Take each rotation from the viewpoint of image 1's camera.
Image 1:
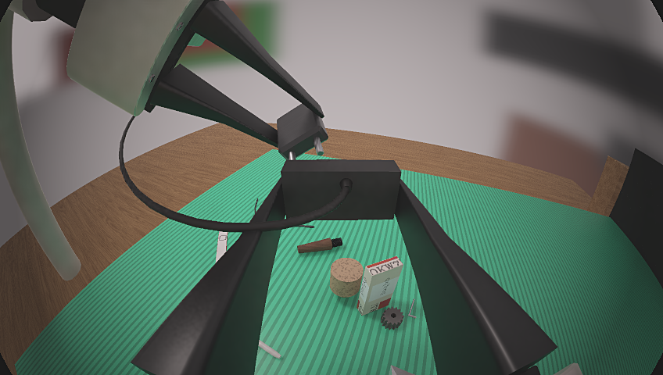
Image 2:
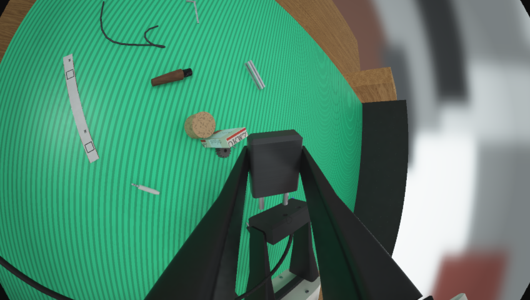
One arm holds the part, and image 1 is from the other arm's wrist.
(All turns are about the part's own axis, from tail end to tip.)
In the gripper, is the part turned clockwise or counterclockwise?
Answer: Clockwise

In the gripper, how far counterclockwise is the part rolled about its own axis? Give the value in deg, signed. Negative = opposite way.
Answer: -15
